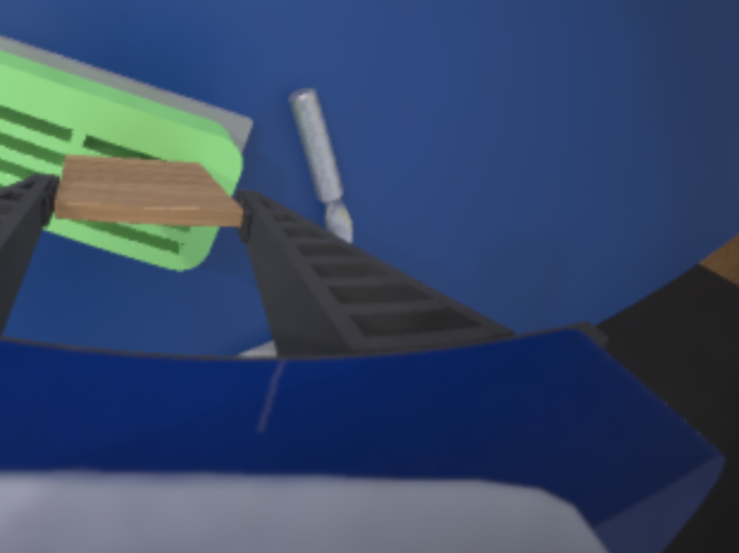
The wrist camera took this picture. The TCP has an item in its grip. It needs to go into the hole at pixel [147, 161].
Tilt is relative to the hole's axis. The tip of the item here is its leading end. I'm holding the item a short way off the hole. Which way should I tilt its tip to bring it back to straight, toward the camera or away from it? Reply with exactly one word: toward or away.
toward

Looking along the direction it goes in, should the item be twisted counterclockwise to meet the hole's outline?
No.

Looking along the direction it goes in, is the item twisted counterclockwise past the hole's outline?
Yes.

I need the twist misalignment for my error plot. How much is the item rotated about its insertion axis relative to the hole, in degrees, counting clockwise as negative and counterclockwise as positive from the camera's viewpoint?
14°

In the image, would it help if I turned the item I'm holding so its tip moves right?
Yes

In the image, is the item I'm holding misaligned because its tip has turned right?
No

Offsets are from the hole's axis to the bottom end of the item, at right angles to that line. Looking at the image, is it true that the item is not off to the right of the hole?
Yes
